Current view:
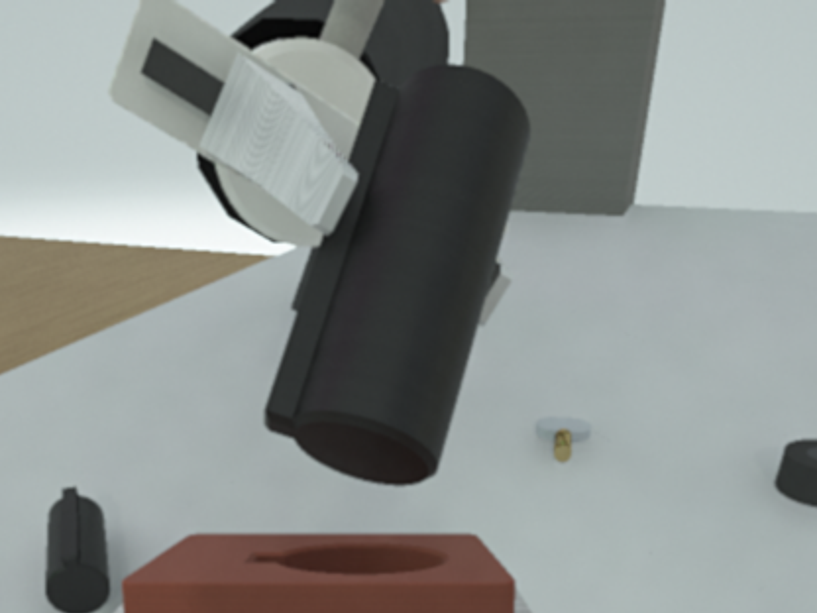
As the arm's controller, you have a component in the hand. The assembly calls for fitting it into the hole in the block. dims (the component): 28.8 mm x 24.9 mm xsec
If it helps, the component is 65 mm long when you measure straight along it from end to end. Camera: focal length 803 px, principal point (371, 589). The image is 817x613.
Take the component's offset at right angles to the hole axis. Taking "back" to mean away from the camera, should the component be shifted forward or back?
forward

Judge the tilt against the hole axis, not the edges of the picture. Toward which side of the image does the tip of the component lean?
Left

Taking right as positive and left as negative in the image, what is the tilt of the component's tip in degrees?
-16°

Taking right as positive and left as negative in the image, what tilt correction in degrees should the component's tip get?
16°

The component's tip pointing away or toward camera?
toward
